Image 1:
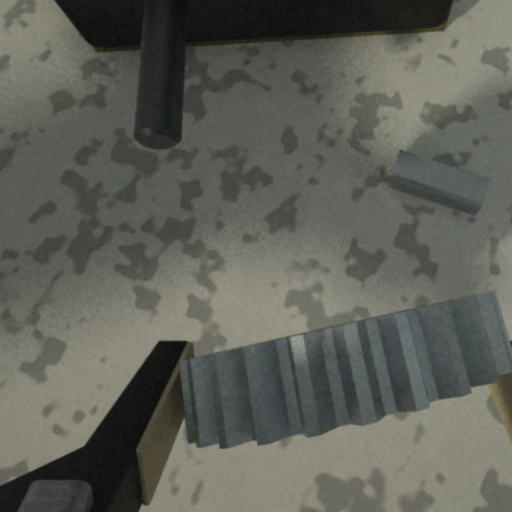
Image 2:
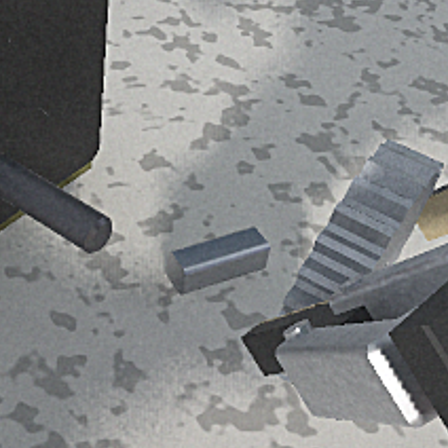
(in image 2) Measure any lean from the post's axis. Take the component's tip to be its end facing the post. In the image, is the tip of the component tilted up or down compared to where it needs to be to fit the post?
down
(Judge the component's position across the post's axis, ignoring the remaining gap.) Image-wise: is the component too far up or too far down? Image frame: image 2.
Too far up
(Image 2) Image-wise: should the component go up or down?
Down
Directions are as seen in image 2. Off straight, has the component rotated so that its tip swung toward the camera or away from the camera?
Toward the camera
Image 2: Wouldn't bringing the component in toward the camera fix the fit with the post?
Yes
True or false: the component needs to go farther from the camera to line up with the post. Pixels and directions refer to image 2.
False
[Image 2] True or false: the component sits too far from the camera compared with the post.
True
